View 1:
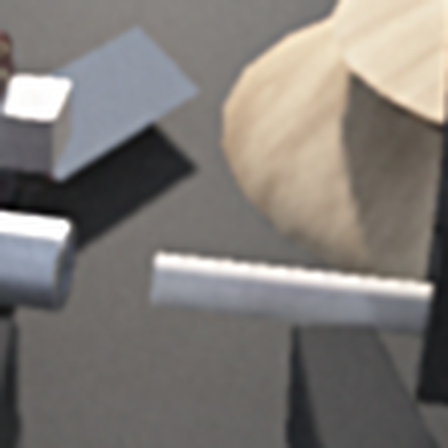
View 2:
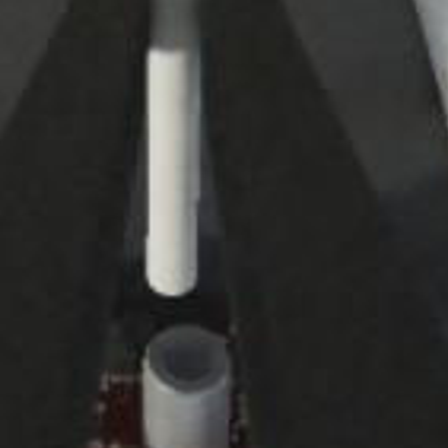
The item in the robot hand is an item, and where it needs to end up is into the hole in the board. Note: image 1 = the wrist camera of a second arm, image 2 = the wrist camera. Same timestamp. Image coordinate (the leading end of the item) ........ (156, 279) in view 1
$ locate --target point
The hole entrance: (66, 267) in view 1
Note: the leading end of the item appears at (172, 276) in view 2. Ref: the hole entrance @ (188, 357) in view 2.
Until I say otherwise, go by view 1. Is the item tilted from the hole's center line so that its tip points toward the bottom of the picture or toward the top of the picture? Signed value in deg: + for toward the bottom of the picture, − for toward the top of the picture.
0
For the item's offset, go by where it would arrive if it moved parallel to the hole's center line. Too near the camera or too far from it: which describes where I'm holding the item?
Too far from it.
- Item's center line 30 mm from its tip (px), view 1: (380, 305)
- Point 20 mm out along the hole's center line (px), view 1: (215, 286)
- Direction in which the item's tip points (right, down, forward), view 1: [-0.97, -0.10, 0.20]
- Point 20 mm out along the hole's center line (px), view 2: (190, 235)
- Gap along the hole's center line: 12 mm
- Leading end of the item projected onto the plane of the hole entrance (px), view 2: (171, 345)
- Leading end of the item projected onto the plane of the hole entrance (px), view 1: (70, 268)
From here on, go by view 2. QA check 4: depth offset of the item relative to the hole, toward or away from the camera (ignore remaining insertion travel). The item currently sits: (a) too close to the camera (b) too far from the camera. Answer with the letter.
b
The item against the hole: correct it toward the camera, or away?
toward the camera
